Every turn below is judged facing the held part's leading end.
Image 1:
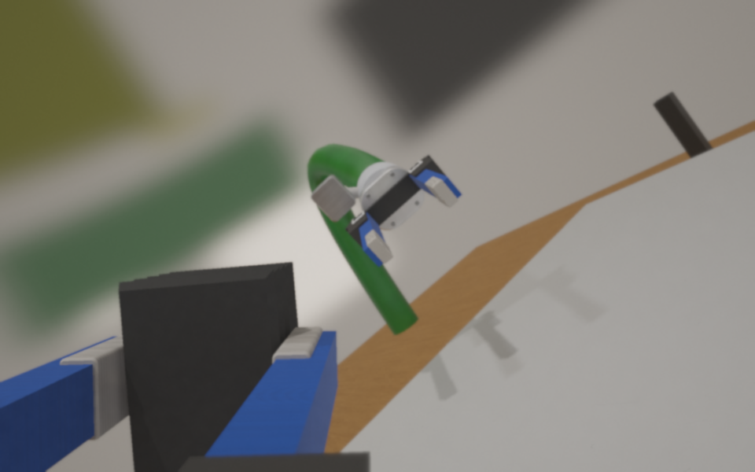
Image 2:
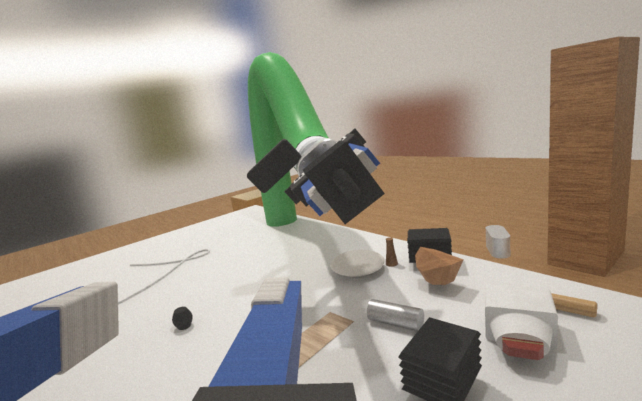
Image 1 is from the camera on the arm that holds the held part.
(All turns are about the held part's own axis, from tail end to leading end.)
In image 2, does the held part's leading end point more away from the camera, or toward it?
toward

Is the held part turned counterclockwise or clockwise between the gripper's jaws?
clockwise

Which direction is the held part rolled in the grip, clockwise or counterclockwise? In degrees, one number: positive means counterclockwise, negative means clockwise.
-4
